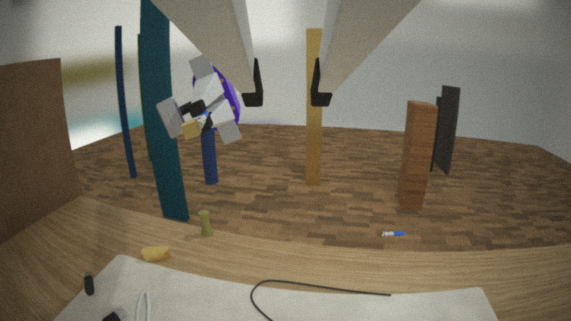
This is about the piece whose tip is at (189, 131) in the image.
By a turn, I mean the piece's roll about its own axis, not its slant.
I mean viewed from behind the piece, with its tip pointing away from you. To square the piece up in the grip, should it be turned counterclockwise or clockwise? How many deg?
4.8° clockwise
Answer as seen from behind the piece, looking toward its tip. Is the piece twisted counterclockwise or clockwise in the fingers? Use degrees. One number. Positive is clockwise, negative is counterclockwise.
-4.8
